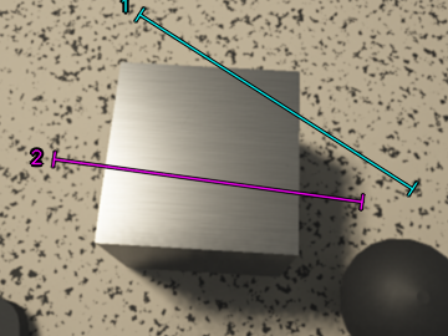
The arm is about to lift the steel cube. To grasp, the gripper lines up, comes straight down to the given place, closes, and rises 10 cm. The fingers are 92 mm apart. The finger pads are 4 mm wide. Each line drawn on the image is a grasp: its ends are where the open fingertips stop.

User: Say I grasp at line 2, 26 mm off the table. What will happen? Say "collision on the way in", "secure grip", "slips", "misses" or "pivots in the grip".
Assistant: secure grip
